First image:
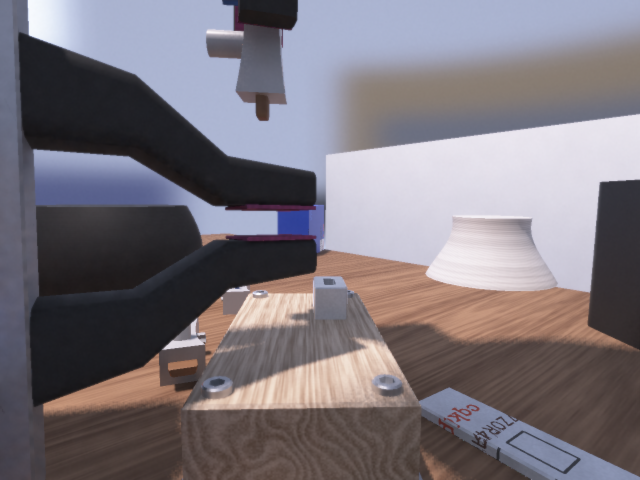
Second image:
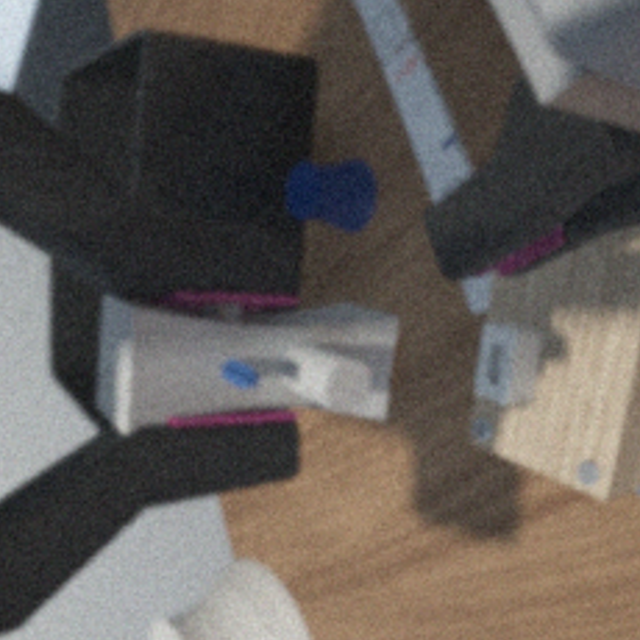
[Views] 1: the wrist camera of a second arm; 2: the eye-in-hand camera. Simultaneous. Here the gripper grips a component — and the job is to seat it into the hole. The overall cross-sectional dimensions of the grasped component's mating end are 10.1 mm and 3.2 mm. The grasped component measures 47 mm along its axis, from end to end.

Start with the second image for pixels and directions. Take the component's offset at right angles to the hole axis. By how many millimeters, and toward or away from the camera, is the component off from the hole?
22.8 mm toward the camera.
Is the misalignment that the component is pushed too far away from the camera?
No
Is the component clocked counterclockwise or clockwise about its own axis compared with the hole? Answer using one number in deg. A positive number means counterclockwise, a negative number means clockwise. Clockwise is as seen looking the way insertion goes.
+1
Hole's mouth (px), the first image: [329, 281]
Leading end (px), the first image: [262, 119]
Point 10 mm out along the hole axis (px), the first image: [329, 252]
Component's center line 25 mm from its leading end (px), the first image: [263, 30]
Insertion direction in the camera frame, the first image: [-0.01, 0.99, 0.11]
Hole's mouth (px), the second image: [494, 363]
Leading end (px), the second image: [393, 359]
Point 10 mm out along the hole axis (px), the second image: [466, 365]
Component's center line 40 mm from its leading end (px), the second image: [161, 360]
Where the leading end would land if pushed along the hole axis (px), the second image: [572, 346]
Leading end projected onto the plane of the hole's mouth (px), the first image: [264, 287]
